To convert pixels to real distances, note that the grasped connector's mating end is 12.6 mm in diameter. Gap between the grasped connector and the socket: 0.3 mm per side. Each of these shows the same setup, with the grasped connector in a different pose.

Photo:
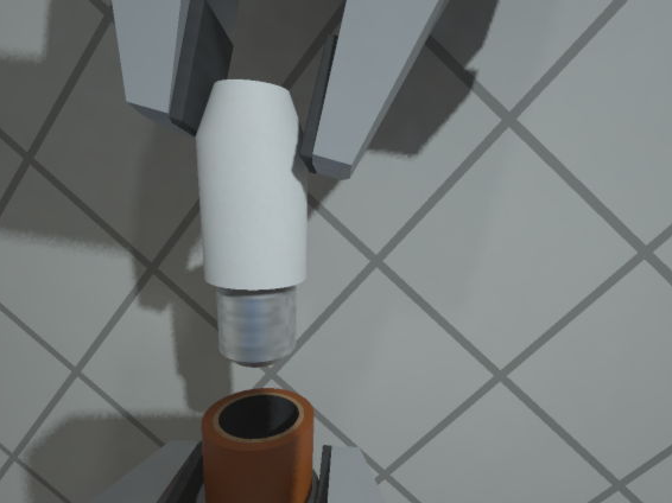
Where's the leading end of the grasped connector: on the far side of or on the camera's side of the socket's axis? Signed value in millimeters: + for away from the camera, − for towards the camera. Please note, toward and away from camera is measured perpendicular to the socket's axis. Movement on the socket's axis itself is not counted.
3.2
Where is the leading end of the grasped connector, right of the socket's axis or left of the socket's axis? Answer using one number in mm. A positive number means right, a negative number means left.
-0.1
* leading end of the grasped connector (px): (258, 355)
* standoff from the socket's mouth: 9.5 mm

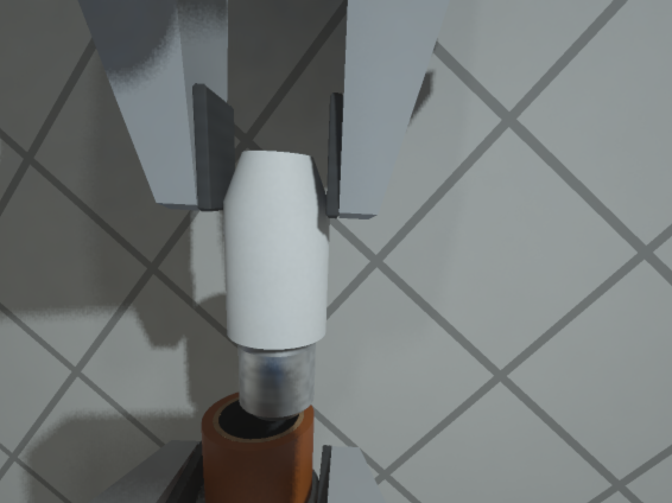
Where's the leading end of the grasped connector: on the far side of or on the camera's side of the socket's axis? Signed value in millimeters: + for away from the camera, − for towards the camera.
0.9
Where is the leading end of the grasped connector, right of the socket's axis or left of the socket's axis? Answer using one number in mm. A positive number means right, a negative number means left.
3.0
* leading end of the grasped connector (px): (277, 406)
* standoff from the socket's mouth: 0.9 mm
